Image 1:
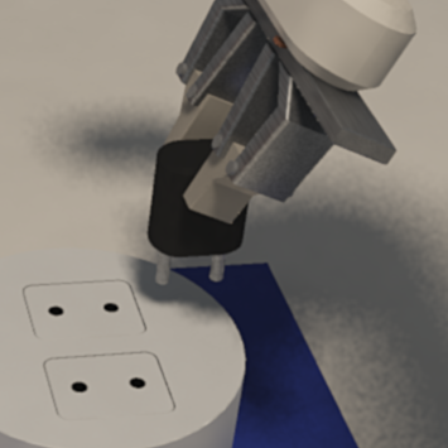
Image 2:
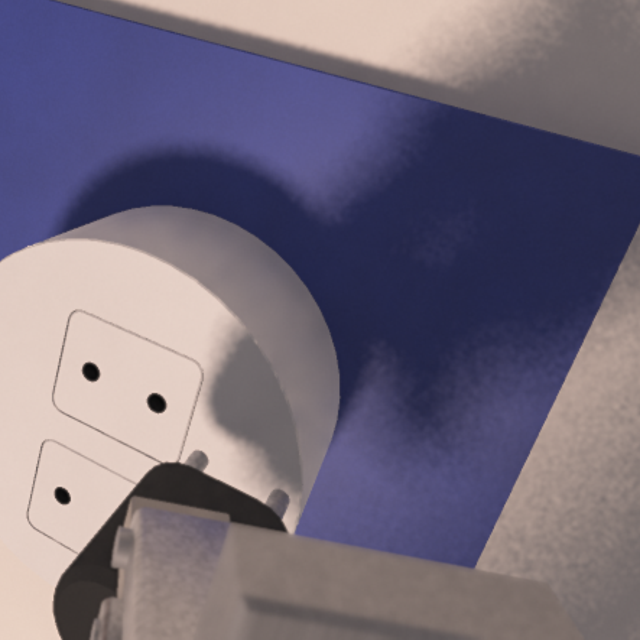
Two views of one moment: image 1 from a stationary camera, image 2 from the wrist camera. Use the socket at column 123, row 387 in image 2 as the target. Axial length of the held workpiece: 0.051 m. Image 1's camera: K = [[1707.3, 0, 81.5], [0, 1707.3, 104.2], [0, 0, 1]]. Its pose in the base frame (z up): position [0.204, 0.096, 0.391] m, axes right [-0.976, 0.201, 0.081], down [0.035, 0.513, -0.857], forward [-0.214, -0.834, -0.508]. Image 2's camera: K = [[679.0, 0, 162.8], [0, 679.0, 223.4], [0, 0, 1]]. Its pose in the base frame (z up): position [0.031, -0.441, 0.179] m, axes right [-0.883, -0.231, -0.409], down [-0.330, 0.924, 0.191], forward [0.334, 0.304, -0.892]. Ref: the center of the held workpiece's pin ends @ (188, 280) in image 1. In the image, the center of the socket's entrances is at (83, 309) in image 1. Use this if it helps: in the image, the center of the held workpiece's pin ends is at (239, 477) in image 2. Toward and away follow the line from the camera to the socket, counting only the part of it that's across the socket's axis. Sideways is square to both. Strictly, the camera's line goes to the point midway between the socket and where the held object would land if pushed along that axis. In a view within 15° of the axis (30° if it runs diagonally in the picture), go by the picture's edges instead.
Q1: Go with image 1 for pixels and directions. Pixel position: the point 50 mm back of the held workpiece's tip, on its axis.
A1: (206, 155)
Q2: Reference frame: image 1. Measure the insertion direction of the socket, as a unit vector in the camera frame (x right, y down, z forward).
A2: [-0.08, 0.86, 0.51]
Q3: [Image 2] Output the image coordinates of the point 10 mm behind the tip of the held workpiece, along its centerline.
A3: (224, 502)
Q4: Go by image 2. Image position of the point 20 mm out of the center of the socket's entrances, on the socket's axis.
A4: (81, 423)
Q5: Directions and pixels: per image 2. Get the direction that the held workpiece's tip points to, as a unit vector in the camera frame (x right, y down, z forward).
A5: [0.41, -0.19, 0.89]
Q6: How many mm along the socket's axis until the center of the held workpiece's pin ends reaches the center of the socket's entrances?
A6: 10.5 mm
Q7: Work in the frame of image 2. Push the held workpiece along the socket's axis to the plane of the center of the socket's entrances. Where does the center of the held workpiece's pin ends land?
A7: (253, 453)
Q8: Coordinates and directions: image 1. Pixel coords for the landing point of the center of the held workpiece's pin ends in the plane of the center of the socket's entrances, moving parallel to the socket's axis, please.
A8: (185, 305)
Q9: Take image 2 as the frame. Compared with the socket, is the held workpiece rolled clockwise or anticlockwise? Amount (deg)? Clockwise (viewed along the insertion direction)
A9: 0 deg
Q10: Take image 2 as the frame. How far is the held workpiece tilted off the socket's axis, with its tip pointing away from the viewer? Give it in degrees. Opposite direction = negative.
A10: 0
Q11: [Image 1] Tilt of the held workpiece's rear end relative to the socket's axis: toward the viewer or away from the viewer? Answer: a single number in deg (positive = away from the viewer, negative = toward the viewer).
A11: 0
